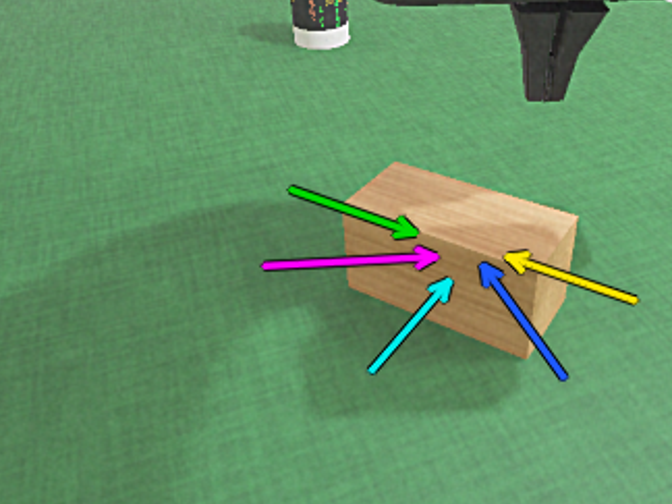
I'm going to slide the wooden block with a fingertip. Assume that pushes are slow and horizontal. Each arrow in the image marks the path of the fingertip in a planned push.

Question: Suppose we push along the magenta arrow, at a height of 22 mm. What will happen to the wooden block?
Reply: It slides, and turns clockwise by about 25° (seen from above).
